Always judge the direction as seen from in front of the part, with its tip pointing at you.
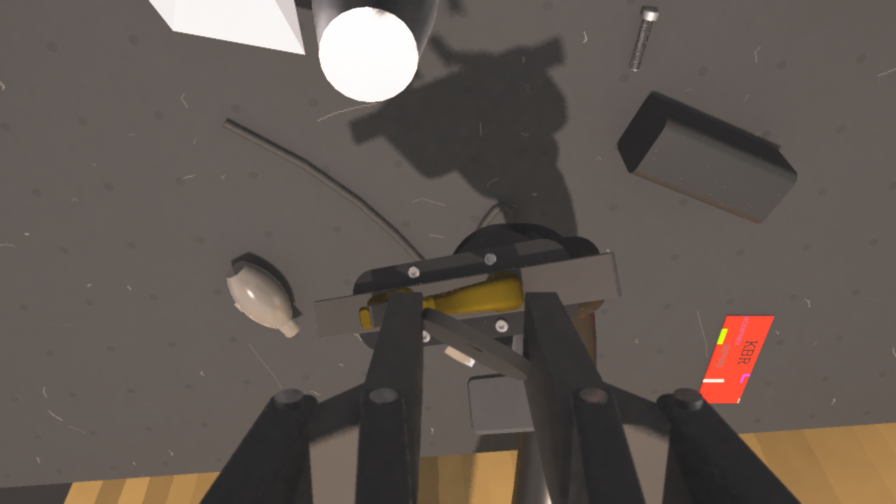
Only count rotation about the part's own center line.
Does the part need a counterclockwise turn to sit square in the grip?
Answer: No

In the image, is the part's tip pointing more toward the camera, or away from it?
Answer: Away
